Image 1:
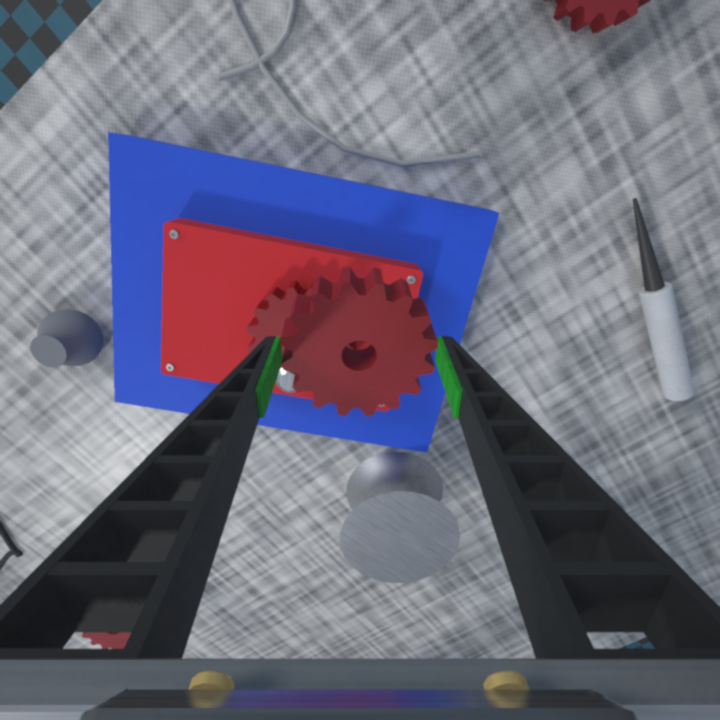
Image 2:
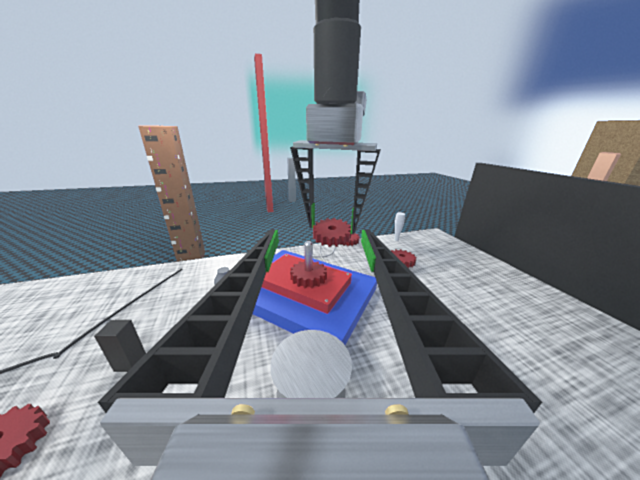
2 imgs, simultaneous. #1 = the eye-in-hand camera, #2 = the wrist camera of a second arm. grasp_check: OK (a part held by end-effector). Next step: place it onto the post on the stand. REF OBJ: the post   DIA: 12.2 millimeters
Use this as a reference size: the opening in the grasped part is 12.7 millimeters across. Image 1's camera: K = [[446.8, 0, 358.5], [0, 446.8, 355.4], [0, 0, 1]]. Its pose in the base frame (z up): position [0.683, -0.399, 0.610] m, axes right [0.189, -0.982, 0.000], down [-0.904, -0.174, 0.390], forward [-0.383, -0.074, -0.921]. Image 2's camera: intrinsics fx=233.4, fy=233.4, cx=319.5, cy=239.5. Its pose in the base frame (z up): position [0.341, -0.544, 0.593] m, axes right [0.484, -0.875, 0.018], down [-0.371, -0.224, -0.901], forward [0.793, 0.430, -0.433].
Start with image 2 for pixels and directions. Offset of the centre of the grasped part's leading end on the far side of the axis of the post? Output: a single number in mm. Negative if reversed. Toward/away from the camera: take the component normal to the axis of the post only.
+12.5
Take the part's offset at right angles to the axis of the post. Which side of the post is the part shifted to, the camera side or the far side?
The far side, 12.5 mm.
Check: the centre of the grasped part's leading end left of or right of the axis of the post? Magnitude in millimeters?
Right, 33.8 mm
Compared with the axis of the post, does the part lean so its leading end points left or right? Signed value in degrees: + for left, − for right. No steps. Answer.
-1
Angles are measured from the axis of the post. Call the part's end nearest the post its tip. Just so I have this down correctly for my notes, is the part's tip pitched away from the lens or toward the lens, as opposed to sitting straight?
Away
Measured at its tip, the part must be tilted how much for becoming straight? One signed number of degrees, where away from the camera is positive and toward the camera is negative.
-9°
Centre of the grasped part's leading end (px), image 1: (358, 335)
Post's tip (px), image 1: (289, 381)
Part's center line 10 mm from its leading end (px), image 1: (358, 349)
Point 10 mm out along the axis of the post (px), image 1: (285, 393)
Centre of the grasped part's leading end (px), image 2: (331, 236)
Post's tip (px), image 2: (308, 242)
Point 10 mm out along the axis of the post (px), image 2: (308, 235)
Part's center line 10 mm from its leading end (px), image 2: (332, 230)
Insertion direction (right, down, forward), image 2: [-0.02, 0.90, 0.43]
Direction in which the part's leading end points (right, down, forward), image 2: [0.01, 0.82, 0.57]
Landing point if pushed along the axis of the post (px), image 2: (331, 239)
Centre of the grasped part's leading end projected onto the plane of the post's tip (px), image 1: (358, 331)
